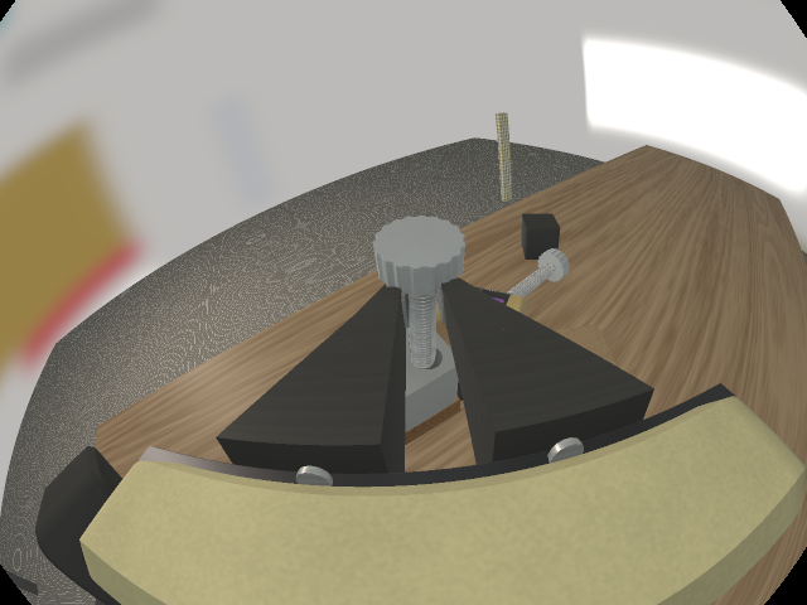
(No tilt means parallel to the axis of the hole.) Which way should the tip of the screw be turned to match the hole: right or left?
Right
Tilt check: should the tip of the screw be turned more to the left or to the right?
right
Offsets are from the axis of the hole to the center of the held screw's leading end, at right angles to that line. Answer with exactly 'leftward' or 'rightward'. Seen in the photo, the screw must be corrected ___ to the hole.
rightward
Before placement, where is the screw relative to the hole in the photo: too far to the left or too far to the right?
It's too far to the left.
